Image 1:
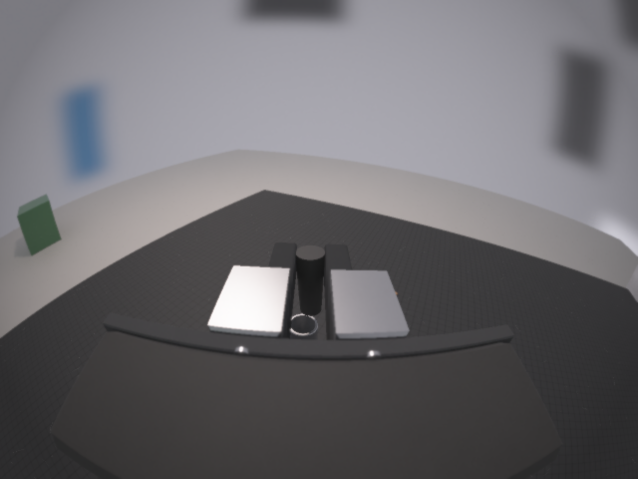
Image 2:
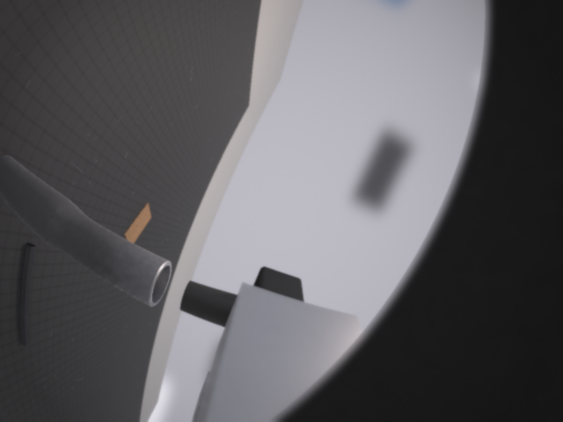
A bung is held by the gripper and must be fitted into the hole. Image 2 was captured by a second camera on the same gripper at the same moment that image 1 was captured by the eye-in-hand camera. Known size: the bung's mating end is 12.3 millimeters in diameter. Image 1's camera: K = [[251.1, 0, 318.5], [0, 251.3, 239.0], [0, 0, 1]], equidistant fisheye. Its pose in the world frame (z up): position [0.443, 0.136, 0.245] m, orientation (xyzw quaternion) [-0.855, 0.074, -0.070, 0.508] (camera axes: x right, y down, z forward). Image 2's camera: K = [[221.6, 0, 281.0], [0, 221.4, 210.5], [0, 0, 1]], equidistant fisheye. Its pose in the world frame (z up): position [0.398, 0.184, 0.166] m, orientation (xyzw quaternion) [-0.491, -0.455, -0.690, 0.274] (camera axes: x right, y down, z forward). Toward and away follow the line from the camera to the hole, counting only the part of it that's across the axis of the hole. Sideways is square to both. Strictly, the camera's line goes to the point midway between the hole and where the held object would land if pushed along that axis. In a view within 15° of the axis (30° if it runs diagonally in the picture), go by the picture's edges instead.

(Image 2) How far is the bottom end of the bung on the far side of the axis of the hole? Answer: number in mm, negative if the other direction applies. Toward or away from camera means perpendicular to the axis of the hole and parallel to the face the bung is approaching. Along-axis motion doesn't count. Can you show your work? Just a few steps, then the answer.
Image 2: tip at (185, 295), hole at (161, 284)
Image 1: tip at (310, 308), hole at (302, 324)
Let g be the gap along the axis, d the offset away from image 2's camera, and s the offset downward in image 2
s ≈ 0.0 mm
In image 2 it looks 8.9 mm out along the axis: 0.96 g + 0.27 d = 8.9
In image 1 it looks 4.1 mm across the axis (right is positive): 0.72 d + 0.69 s = 4.1
Solving: g = 7.7 mm, d = 5.7 mm
Final answer: 5.7
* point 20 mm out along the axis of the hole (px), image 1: (303, 295)
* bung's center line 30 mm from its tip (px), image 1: (310, 259)
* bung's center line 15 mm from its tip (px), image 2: (228, 310)
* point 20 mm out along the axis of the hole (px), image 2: (219, 309)
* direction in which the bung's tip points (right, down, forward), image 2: [-0.94, -0.32, -0.12]
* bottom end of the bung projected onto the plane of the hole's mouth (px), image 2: (165, 286)
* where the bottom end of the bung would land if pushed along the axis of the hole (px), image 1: (310, 318)

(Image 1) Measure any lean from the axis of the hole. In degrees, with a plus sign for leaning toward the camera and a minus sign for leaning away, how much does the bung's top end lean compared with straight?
-2°

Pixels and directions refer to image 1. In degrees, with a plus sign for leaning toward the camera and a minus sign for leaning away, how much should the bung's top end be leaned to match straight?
+2°
